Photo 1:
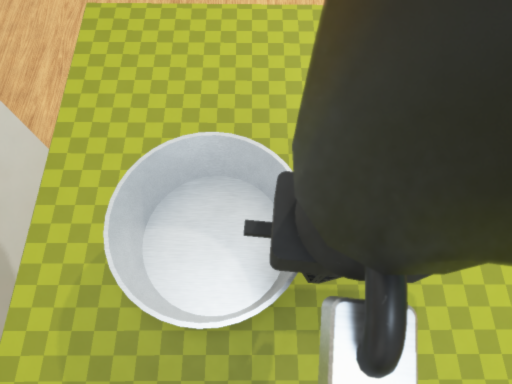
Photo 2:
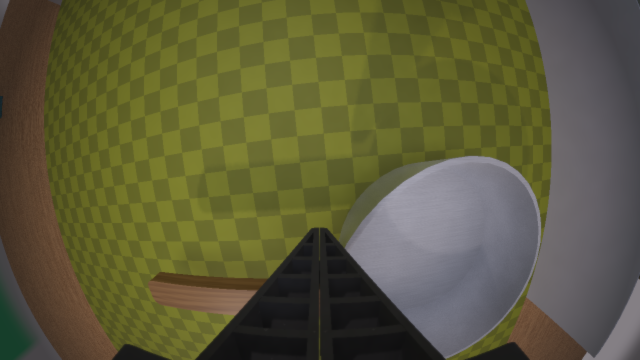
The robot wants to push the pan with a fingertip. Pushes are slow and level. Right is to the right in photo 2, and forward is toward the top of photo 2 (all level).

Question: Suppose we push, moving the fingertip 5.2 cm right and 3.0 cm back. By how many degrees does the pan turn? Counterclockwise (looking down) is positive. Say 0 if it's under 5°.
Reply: 11

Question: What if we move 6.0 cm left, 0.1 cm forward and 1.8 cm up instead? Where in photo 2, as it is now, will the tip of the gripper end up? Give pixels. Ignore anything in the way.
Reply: [207, 249]
